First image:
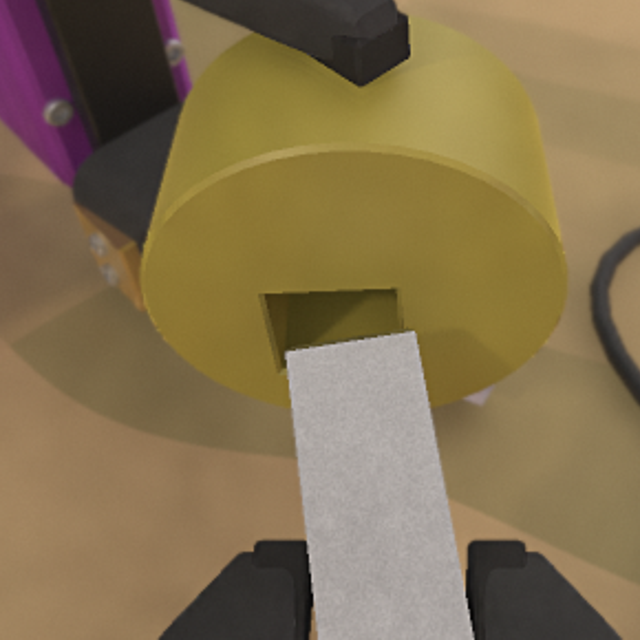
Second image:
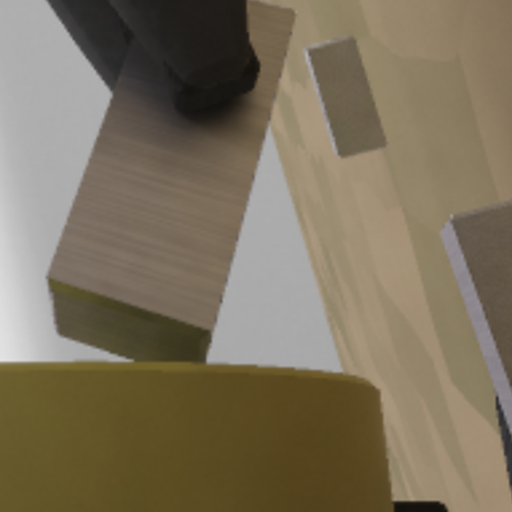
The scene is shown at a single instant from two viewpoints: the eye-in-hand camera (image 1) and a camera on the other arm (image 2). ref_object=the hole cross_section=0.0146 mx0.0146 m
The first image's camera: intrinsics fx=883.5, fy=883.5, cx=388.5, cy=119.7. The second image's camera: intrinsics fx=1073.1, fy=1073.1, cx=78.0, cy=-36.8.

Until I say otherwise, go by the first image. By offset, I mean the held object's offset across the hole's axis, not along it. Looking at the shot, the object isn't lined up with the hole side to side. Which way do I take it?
Left
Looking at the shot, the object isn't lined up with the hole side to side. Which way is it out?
Right
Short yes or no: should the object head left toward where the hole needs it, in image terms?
Yes
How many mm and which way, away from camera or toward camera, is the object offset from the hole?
2 mm toward the camera.
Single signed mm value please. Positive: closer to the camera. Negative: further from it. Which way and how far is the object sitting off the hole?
2
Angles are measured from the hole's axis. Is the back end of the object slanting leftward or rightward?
It slants rightward.
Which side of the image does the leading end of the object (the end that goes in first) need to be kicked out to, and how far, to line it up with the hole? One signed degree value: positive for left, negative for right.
-11°
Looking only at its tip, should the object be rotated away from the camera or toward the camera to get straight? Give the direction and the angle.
Away from the camera, 18°
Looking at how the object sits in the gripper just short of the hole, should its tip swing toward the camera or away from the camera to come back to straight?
Its tip should swing 18° away from the camera.
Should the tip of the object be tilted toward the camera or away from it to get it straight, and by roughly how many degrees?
Away from the camera, 18°
